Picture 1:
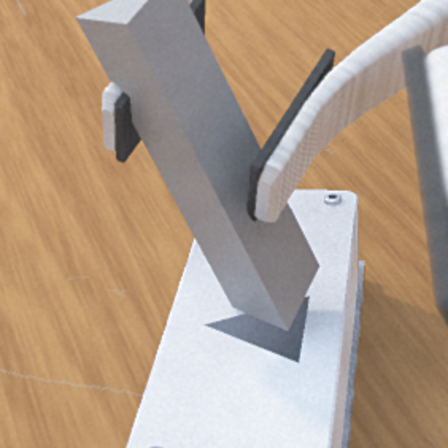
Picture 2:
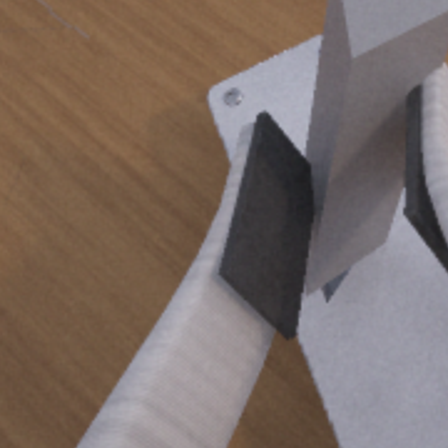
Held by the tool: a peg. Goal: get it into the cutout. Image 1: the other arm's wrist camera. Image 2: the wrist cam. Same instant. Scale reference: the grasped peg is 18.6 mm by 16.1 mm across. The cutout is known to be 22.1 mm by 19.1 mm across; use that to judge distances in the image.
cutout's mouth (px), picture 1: [270, 327]
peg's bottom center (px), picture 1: [279, 300]
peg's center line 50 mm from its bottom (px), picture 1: [163, 78]
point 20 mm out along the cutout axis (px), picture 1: [266, 233]
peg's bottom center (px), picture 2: [330, 247]
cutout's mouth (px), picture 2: [335, 235]
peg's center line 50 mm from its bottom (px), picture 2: [367, 77]
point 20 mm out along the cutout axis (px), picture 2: [310, 200]
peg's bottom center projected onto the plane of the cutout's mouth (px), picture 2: [334, 253]
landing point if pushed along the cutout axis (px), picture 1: [280, 318]

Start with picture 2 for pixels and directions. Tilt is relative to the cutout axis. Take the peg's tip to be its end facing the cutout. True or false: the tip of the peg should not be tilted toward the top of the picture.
False

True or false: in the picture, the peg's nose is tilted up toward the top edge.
False

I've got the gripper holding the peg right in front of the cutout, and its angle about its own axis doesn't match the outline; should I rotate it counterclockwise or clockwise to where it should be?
Rotate it 15.5° counterclockwise.

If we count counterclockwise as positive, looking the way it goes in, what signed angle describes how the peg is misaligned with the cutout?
-15.5°

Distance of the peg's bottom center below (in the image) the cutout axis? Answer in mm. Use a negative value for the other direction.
+3.4

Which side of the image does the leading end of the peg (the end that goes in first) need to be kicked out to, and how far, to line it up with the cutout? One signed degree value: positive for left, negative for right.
-17.8°

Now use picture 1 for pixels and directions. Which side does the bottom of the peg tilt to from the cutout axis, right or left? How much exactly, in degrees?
right, 21.9°

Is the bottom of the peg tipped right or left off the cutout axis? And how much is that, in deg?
right, 21.9°
